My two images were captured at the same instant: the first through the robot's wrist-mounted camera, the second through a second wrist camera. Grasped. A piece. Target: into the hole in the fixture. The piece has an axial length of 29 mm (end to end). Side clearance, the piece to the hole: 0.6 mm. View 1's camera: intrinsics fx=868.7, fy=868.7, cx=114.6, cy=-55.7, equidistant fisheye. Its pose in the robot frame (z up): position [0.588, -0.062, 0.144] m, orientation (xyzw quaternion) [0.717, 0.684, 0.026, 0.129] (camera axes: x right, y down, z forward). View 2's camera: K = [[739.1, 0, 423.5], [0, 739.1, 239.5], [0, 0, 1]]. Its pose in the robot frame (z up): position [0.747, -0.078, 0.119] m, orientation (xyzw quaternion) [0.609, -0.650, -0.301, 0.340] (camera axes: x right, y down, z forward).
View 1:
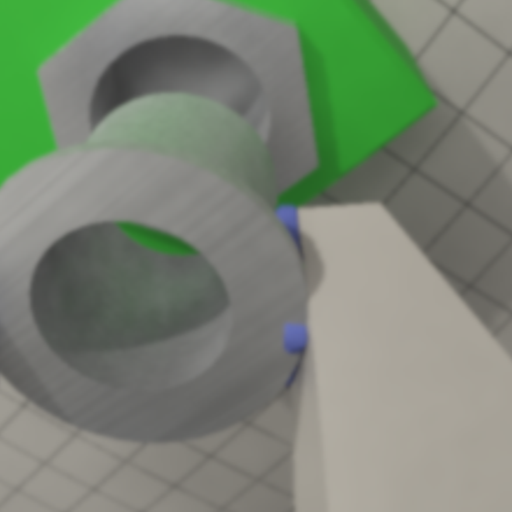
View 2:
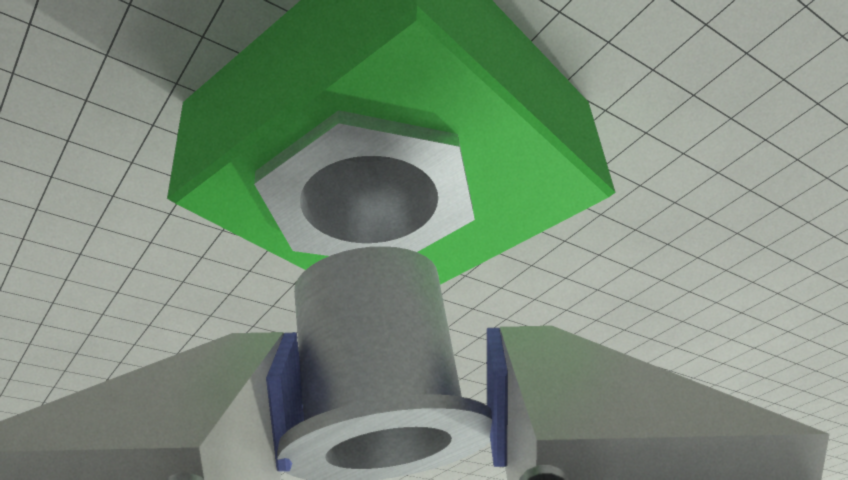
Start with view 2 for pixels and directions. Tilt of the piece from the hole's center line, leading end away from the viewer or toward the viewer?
toward

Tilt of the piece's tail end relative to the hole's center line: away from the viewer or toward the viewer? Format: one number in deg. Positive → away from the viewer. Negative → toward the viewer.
4

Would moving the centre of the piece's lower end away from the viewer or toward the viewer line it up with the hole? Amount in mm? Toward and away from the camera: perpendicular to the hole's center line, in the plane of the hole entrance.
0.6 mm away

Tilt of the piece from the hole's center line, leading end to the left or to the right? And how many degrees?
5 degrees left

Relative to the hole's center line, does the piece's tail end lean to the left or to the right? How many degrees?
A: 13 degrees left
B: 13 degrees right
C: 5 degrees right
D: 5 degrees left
C

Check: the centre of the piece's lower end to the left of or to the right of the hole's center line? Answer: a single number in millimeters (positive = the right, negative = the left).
-1.1

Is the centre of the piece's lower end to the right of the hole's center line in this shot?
no
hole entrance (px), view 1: [179, 120]
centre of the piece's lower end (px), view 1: [176, 187]
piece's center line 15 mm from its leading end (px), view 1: [154, 244]
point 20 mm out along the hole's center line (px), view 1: [167, 187]
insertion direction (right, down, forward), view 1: [0.14, -0.22, 0.97]
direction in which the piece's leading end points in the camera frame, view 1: [0.22, -0.15, 0.96]
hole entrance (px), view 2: [369, 202]
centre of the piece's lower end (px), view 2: [367, 285]
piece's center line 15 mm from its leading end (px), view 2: [377, 365]
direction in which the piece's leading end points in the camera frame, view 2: [-0.16, -0.84, 0.52]
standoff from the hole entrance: 18.7 mm
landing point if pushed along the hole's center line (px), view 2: [363, 200]
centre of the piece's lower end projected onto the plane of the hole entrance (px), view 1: [186, 124]
